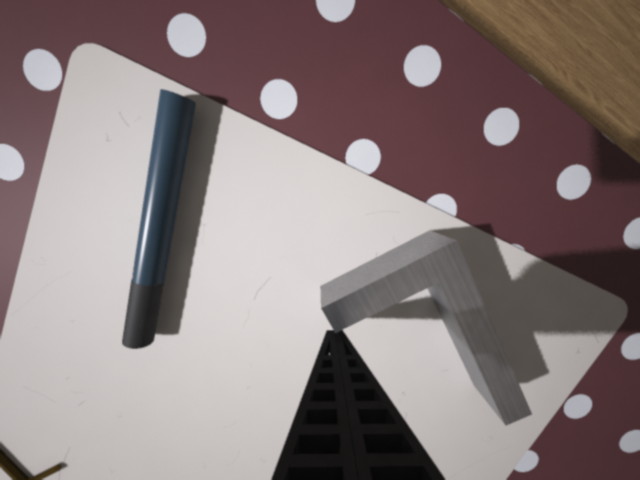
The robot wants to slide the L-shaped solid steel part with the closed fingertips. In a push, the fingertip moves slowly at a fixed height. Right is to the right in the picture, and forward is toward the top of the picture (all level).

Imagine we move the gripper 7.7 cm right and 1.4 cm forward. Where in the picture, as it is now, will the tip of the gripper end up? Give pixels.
(475, 311)

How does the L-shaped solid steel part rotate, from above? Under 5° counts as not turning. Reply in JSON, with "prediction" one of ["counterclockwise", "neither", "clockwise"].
{"prediction": "neither"}

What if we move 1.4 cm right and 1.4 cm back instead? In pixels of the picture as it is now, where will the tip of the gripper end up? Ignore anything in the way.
(359, 356)

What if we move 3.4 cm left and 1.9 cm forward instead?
(270, 303)

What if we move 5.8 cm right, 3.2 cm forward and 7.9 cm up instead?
(611, 395)
